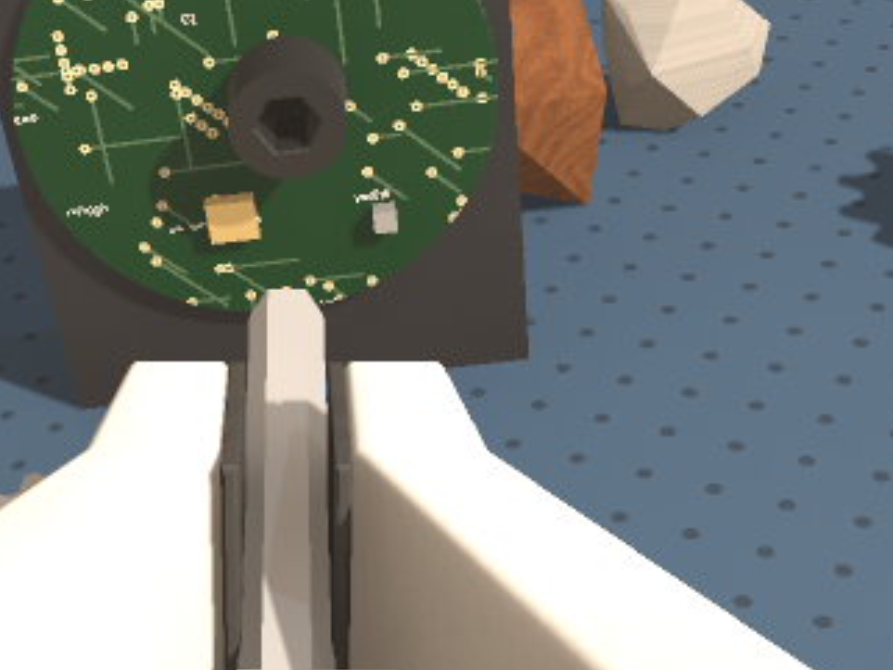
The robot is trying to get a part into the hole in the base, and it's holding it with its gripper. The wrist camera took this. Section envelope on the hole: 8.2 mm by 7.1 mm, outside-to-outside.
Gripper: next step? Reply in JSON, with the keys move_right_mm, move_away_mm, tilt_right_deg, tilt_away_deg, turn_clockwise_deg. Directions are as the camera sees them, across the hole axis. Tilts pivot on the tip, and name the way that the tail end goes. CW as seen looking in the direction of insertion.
{"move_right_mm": 0.2, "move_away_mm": 0.7, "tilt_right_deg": 0, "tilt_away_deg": 0, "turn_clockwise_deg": -8}

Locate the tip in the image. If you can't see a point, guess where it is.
[286, 313]

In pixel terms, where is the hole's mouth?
[287, 125]

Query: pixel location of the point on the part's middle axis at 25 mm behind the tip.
[286, 463]

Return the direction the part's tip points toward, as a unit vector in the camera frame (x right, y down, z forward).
[0.00, -0.62, 0.78]

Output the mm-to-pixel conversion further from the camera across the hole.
7.2

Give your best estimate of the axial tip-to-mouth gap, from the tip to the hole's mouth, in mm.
44

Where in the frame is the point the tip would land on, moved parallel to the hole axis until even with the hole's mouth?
[286, 121]

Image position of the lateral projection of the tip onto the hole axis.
[288, 318]

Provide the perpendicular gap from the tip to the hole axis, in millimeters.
1

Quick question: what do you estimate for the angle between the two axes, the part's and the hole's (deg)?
0
